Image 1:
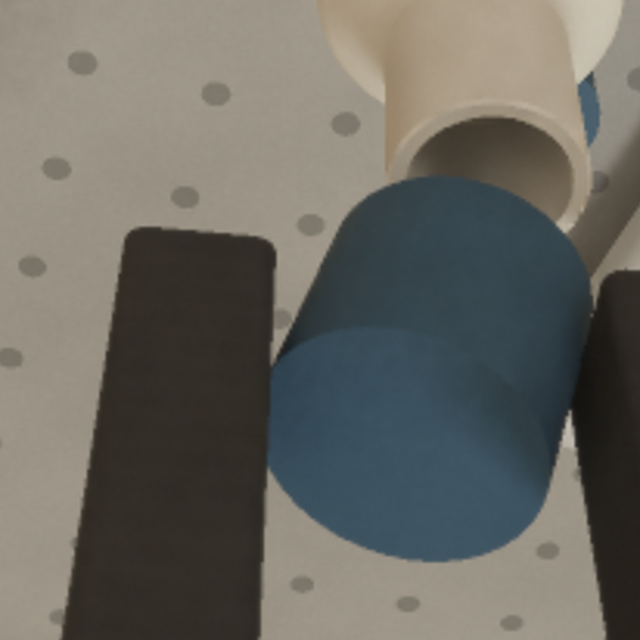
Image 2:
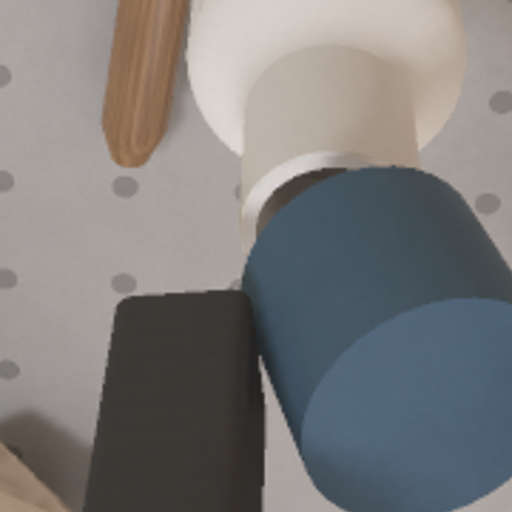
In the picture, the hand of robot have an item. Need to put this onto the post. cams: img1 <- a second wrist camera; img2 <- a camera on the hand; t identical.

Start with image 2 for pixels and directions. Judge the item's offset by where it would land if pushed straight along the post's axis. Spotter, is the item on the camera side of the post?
Yes

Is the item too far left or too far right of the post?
right

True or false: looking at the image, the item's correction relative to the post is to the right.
False

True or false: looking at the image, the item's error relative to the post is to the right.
True

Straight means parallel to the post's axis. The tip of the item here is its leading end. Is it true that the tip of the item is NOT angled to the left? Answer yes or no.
no
